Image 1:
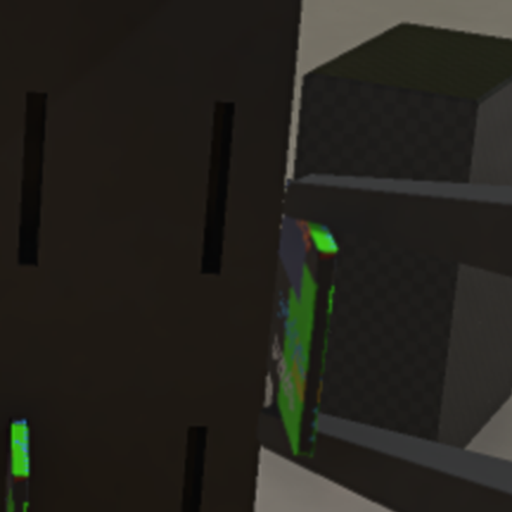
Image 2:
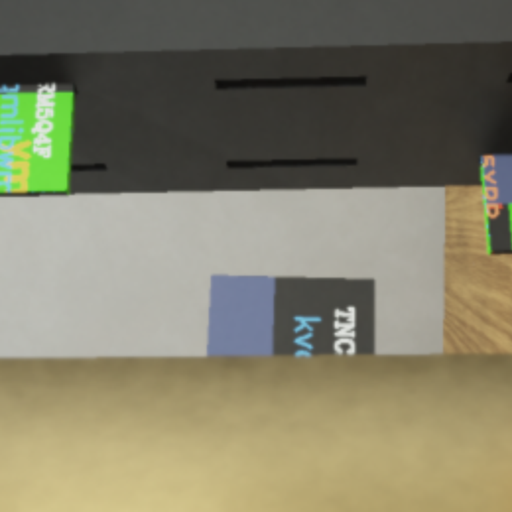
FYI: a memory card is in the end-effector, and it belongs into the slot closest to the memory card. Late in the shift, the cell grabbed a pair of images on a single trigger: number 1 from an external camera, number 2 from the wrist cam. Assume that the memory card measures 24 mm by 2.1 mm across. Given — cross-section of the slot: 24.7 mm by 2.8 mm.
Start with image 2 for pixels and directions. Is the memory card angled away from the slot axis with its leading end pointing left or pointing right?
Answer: right
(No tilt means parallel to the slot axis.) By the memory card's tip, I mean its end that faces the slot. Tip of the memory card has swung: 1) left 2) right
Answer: 2
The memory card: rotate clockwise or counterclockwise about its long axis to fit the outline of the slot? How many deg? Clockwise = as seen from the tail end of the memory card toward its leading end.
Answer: counterclockwise, 1°
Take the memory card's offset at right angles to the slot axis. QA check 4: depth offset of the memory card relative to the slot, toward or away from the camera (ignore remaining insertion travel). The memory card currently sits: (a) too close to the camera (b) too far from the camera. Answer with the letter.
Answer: a
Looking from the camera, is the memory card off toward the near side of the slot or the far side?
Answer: Near side
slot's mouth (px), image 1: (217, 189)
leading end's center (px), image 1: (284, 273)
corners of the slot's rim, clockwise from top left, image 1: (214, 101), (235, 102), (220, 274), (200, 273)
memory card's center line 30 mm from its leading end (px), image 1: (313, 348)
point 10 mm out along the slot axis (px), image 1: (224, 210)
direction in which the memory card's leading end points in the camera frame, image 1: [-0.04, -0.32, 0.95]
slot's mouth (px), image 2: (290, 83)
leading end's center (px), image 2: (292, 279)
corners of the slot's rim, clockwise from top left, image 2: (214, 79), (367, 76), (365, 86), (216, 89)
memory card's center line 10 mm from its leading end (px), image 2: (291, 343)
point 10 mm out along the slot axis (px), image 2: (291, 136)
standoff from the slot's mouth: 36.8 mm
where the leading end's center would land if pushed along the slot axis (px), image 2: (289, 64)
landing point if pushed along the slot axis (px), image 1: (253, 190)
